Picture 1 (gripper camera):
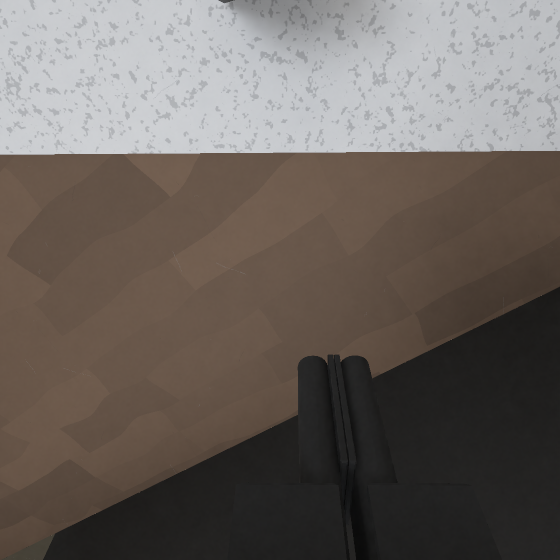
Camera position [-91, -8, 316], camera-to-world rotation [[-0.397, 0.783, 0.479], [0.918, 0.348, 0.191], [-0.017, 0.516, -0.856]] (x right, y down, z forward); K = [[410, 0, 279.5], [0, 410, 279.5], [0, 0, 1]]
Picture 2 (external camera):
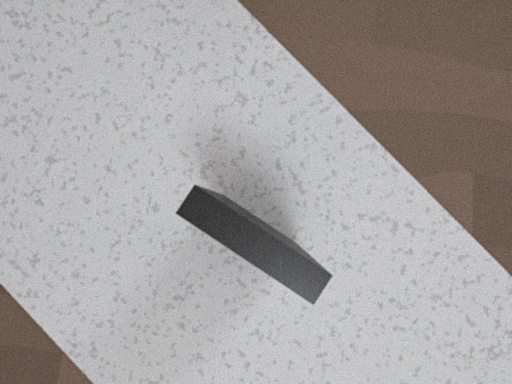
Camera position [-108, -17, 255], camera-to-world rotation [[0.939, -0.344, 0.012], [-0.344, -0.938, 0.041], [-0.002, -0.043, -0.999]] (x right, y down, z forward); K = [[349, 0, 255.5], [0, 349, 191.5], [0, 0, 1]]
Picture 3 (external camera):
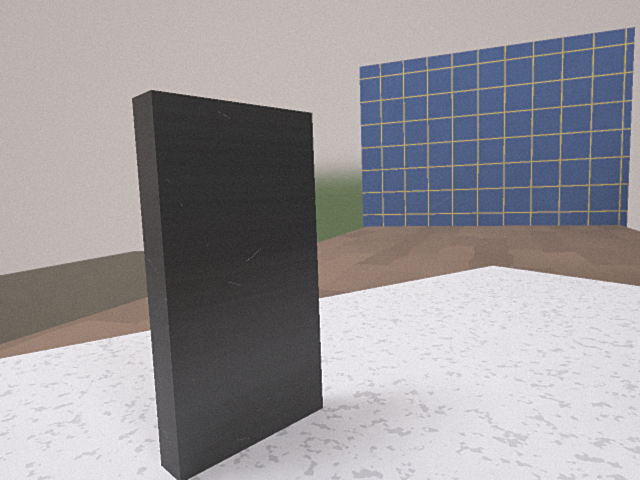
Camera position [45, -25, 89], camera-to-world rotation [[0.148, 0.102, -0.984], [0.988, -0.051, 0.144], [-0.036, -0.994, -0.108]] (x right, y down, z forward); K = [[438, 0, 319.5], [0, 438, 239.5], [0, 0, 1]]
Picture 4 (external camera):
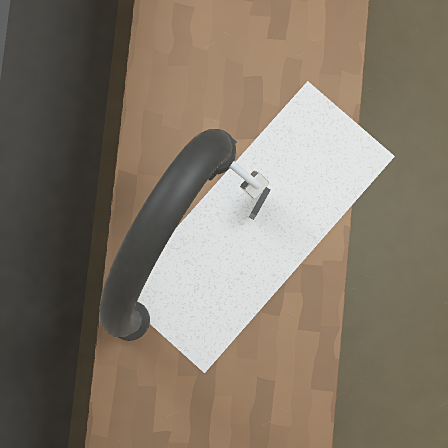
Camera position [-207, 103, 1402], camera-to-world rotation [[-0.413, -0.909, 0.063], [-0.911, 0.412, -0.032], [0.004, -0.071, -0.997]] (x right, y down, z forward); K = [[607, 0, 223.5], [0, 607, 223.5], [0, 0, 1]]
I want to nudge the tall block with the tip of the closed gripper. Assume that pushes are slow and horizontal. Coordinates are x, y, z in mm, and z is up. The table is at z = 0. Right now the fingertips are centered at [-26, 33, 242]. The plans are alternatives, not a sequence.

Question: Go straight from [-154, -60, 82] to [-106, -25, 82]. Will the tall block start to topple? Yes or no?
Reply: Yes

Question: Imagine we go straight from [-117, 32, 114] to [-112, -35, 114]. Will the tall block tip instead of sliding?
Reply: Yes.
